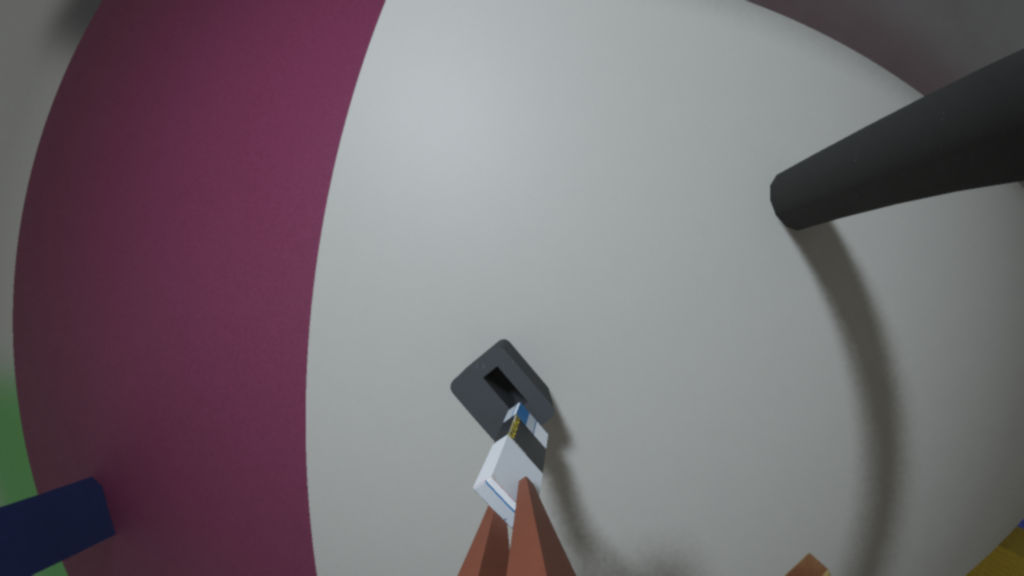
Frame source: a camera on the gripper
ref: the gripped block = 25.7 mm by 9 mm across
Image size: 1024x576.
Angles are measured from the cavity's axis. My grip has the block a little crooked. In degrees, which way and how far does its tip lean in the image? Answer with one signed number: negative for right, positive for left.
-5°
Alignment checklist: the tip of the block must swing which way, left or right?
left
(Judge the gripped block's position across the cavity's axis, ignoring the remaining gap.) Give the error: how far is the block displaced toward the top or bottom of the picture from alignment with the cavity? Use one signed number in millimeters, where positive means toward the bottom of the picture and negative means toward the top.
+19 mm
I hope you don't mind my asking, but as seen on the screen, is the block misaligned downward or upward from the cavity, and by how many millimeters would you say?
Downward, 19 mm
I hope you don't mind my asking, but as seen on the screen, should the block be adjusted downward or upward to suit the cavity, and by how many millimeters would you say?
Upward, 19 mm
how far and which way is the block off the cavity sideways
13 mm right
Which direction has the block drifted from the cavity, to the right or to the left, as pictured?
It has drifted to the right.
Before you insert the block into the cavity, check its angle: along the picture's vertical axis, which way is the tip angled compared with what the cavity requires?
Up
